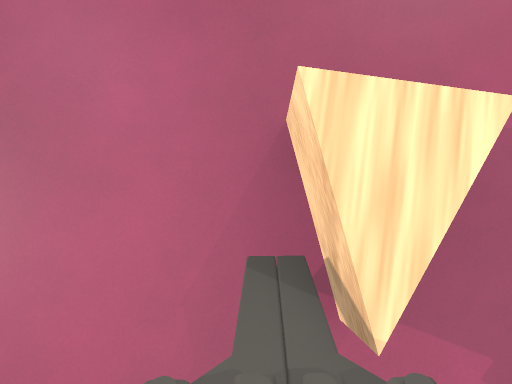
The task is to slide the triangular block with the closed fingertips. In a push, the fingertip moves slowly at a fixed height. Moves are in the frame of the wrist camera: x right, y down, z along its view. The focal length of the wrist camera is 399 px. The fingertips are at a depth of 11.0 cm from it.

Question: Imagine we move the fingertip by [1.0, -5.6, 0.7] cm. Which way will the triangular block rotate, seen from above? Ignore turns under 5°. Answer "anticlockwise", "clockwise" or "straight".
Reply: clockwise
